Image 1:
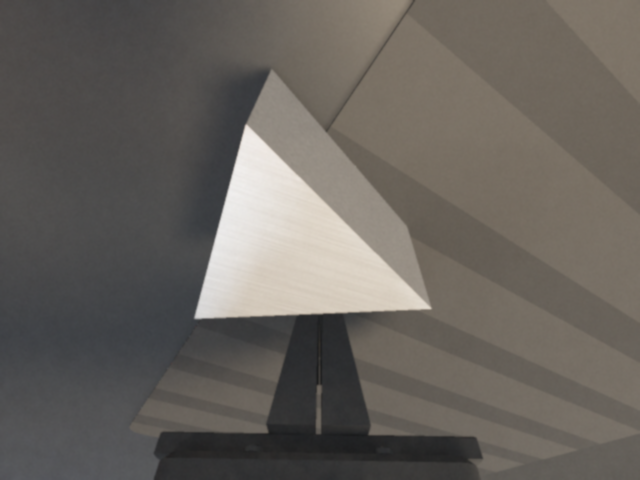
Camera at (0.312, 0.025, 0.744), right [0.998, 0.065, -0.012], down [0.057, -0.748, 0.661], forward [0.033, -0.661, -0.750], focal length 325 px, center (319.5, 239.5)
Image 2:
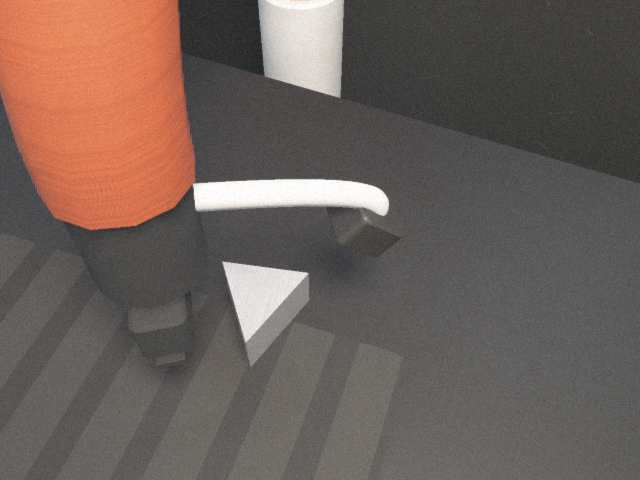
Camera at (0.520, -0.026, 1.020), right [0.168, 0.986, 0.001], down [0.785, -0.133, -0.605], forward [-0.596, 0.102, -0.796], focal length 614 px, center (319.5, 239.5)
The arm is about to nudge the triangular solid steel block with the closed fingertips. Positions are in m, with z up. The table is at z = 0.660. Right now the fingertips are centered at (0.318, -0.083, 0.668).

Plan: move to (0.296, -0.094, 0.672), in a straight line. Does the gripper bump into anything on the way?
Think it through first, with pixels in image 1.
Path of the gripper's tip: (320, 317) to (264, 338)
Height above the table: 0.008 m to 0.012 m
Nothing is in the way.
Answer: No.

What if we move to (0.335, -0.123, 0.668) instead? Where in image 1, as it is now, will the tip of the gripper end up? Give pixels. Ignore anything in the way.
(350, 368)

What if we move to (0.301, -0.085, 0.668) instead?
(277, 319)

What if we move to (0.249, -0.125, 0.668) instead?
(170, 362)

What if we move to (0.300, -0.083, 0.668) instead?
(276, 315)
